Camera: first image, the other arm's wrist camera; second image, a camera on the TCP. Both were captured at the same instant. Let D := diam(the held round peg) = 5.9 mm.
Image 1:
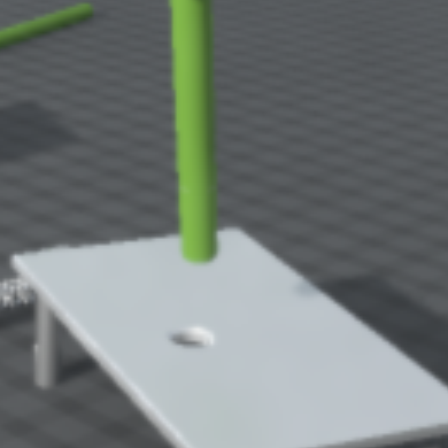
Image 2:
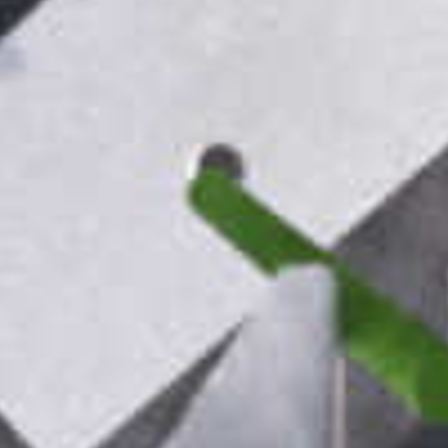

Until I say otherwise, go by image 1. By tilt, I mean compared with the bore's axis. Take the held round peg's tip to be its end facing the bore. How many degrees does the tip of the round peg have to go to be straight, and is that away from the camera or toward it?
19°, toward the camera
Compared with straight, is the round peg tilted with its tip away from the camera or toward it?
It's tilted with its tip away from the camera.
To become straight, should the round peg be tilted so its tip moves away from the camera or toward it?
It should be tilted so its tip moves toward the camera.
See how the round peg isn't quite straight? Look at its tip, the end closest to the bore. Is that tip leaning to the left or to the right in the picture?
Right
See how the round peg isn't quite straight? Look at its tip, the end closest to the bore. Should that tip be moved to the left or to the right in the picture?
Left
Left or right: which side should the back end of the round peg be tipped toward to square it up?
Right
